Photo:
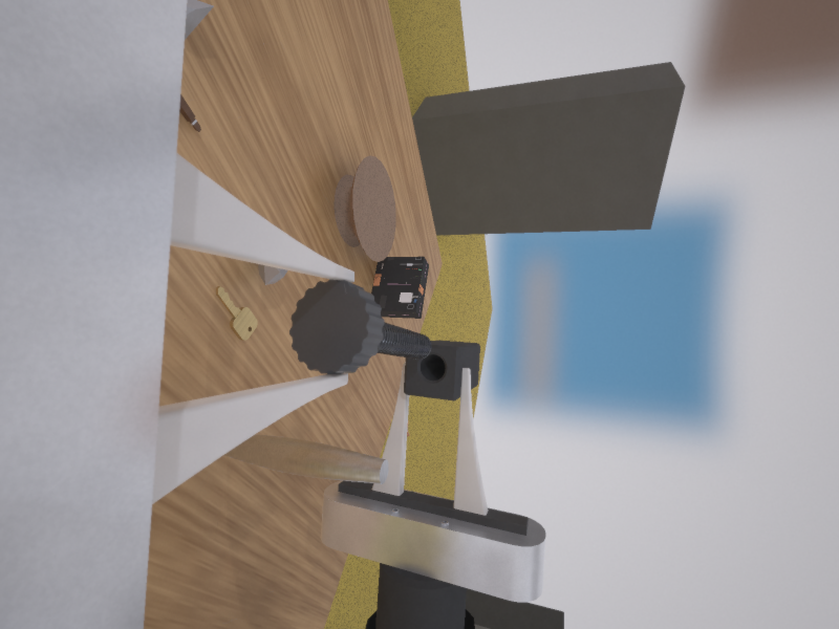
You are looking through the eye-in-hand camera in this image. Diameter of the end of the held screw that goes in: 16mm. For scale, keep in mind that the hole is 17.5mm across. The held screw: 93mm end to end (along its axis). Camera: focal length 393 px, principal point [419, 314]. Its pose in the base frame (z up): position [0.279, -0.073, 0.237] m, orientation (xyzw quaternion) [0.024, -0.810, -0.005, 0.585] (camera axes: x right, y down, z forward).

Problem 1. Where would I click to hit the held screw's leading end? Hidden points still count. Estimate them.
[420, 346]

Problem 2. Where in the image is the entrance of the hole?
[431, 367]

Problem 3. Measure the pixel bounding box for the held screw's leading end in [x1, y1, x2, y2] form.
[409, 335, 431, 358]

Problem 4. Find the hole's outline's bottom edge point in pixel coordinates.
[434, 380]

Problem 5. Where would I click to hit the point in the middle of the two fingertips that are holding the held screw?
[346, 327]

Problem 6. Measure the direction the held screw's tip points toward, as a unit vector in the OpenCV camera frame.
[0.40, 0.17, 0.90]

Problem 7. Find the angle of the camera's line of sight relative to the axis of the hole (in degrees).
19°

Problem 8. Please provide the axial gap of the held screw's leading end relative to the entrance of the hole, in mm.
20.5 mm

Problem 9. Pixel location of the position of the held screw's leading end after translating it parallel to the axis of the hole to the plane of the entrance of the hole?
[430, 345]

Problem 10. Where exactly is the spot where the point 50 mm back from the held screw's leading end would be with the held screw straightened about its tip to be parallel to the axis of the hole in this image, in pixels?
[386, 351]

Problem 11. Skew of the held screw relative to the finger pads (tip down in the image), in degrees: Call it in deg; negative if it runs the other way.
7

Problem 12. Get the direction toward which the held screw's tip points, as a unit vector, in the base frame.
[-0.99, 0.13, 0.10]

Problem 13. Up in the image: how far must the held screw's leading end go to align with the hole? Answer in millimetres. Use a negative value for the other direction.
-14.5

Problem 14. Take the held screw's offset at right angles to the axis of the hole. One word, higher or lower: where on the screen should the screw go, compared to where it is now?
lower

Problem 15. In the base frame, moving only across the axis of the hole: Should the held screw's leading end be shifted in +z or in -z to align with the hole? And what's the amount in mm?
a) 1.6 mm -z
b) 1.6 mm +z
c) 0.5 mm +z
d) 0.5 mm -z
b

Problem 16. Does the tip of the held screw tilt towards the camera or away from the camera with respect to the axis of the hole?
towards

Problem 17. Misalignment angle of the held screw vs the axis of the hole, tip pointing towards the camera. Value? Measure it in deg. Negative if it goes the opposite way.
2

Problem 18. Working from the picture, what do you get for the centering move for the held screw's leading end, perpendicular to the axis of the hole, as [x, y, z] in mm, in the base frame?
[0.0, 14.6, 1.6]

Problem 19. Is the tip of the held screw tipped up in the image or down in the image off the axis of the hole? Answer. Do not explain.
down

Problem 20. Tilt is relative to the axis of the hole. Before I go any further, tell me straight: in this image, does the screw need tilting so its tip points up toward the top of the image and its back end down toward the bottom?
Yes
